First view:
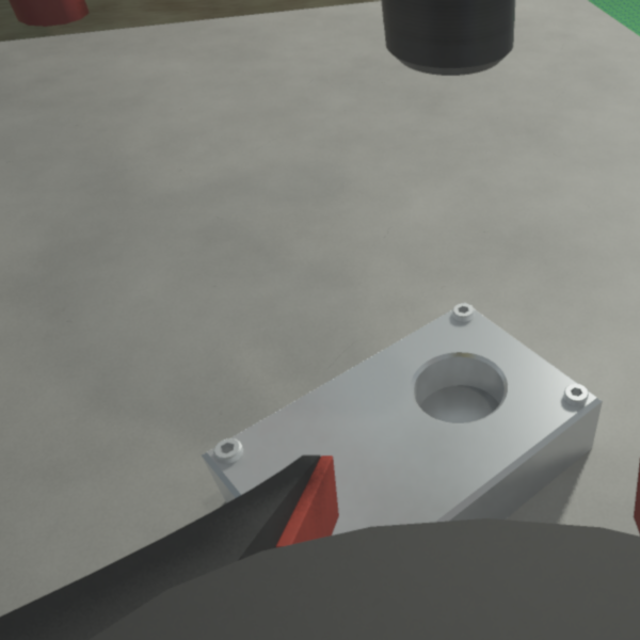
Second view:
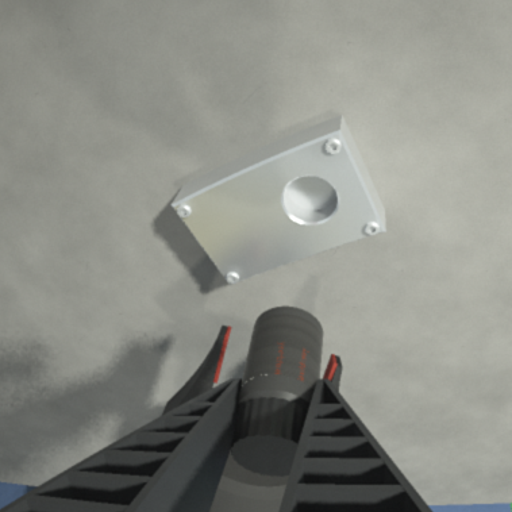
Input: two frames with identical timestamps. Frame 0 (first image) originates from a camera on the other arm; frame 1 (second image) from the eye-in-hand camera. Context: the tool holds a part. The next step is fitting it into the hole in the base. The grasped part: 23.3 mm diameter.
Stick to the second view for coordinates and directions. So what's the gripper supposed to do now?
Move the part 1.0 mm away from the camera. Then slide it straight in.
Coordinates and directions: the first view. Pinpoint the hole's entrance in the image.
(459,386)
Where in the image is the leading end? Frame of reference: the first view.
(450,54)
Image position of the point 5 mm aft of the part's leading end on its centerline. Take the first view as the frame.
(449,24)
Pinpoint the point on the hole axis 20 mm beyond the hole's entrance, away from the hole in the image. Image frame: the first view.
(457,334)
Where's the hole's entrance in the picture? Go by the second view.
(310,200)
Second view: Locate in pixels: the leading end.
(289,328)
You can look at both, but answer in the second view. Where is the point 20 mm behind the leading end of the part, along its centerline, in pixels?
(282,373)
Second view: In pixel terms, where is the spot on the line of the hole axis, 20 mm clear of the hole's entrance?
(306,222)
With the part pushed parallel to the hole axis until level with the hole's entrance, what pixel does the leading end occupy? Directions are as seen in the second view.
(311,199)
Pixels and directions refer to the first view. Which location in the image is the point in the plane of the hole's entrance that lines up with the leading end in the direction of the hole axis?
(459,383)
